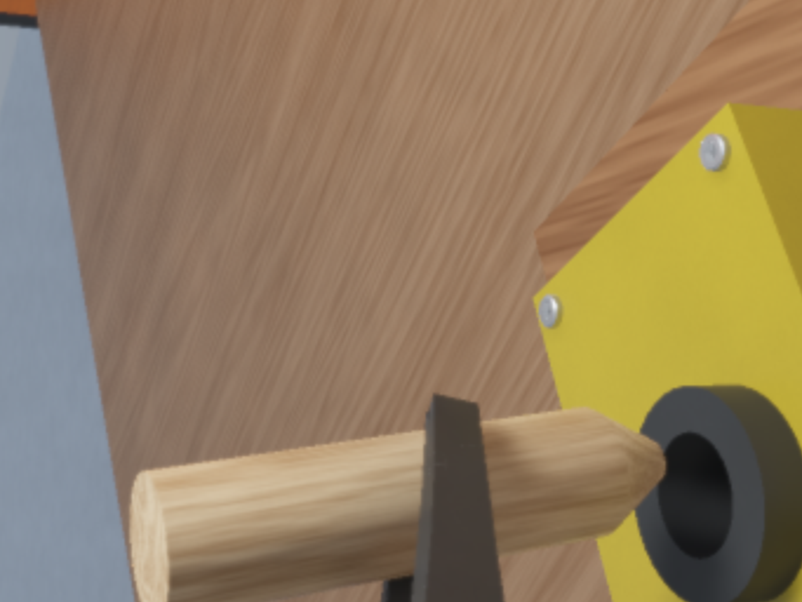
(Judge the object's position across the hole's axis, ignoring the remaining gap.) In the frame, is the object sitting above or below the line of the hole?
Above

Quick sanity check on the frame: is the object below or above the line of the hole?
Above

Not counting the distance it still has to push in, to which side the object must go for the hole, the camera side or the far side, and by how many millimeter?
To the far side, 3.7 mm.

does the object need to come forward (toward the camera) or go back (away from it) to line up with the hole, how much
back, 3.7 mm

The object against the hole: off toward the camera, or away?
toward the camera

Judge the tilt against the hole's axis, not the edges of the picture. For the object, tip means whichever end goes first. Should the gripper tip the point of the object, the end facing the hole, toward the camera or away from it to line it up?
Away from it

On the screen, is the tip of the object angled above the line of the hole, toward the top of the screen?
Yes

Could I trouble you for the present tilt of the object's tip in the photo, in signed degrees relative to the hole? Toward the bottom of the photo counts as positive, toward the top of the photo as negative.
-6°
